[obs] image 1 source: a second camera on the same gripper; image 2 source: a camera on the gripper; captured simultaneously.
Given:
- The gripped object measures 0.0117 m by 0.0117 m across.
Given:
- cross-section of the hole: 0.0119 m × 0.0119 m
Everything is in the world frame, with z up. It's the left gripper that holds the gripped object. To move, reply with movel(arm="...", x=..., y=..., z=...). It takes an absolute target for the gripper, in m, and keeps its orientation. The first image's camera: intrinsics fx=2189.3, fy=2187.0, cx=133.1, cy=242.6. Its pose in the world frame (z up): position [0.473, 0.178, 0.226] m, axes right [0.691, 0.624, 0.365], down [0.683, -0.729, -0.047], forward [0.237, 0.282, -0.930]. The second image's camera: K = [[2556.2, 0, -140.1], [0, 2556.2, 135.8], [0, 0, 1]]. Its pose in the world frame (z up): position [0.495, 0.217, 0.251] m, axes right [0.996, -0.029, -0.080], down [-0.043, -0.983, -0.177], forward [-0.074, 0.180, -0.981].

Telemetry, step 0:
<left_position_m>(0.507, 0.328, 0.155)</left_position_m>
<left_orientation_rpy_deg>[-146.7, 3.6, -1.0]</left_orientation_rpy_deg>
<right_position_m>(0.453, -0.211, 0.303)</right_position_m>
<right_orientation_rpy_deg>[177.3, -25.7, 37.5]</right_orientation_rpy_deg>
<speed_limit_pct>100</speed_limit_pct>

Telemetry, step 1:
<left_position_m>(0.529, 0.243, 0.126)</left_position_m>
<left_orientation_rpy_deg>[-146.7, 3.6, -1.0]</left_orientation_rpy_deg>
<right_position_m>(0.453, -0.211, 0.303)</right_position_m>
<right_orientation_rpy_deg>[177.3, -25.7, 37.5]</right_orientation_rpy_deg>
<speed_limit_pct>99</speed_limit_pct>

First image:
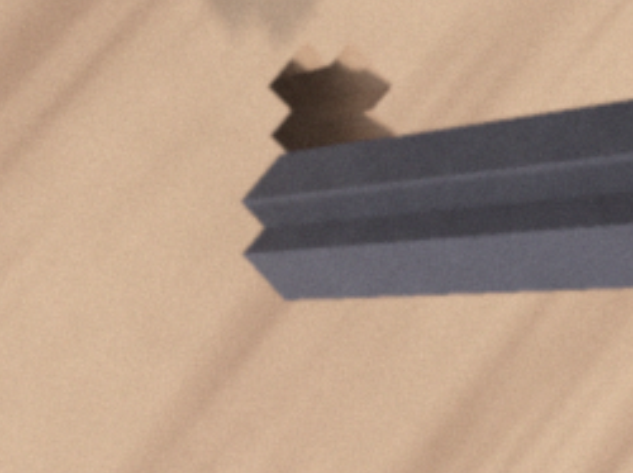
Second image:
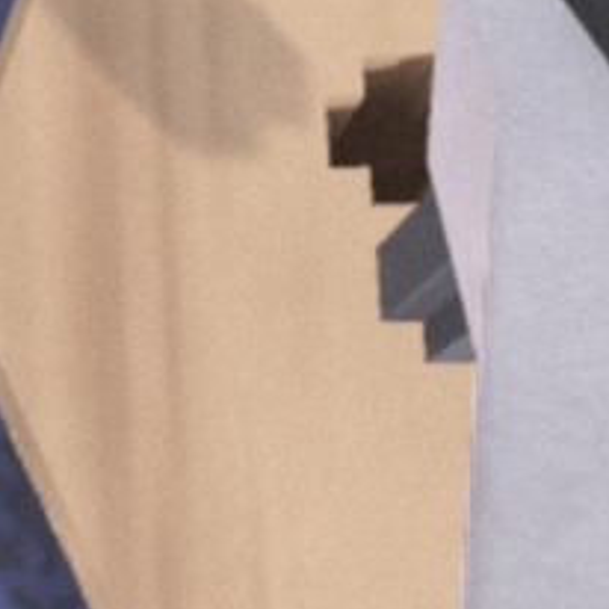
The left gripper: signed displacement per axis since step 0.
(0.022, -0.085, -0.029)
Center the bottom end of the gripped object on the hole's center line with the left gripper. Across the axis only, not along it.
movel(arm="left", x=0.527, y=0.257, z=0.126)
